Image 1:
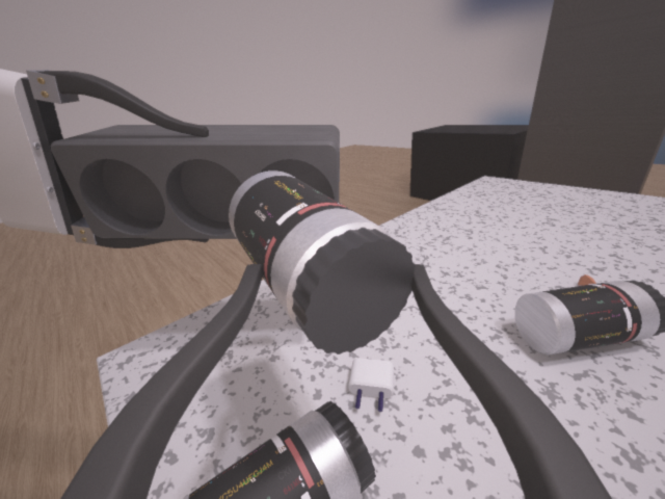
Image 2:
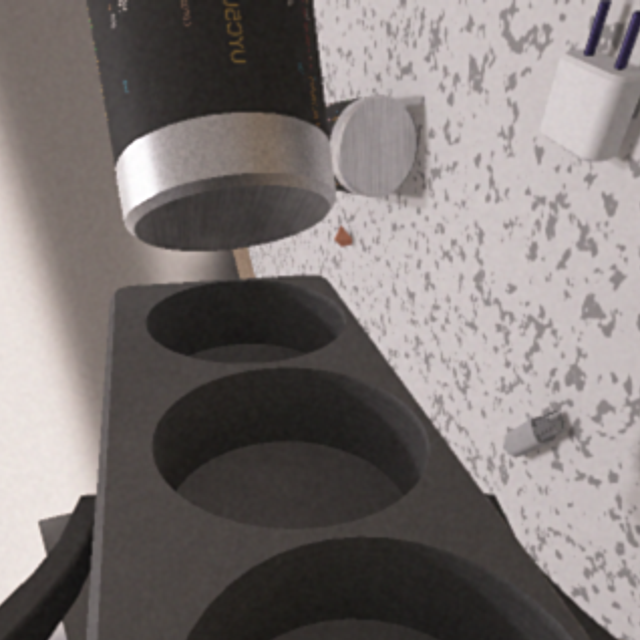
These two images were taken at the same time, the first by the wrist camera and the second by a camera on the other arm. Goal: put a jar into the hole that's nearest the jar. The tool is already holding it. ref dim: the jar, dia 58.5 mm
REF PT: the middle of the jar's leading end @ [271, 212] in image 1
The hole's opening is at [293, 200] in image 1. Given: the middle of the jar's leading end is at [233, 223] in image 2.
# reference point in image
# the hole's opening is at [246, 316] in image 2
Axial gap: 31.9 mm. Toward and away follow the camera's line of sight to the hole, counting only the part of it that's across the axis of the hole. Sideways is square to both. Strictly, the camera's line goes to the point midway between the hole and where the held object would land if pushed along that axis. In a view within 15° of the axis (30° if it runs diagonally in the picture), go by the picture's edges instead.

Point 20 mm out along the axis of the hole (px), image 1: [289, 211]
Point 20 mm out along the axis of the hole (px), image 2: [244, 254]
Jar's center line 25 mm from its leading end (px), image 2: [219, 127]
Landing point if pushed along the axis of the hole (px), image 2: [238, 331]
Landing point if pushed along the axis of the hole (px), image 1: [279, 195]
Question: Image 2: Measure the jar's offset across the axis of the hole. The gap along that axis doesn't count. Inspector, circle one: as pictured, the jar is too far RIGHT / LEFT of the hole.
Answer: Left
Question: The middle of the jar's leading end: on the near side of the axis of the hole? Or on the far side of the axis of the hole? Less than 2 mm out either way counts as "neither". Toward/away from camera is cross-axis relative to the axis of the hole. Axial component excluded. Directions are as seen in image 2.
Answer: Near side
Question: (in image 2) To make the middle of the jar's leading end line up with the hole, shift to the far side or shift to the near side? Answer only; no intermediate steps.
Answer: Far side
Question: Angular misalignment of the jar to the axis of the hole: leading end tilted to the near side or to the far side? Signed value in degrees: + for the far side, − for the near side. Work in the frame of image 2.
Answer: -31.5
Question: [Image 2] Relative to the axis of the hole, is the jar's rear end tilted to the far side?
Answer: Yes
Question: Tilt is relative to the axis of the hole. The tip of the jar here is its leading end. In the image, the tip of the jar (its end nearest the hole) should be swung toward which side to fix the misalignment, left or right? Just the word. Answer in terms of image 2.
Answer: left
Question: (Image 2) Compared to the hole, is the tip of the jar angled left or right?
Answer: Right.
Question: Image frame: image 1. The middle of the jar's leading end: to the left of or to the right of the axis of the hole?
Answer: Left
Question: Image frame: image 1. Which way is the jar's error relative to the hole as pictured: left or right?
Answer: Left
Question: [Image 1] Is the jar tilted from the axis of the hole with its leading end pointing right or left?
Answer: Left
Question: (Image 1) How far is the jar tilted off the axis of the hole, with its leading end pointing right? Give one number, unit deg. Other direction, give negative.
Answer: -27.5
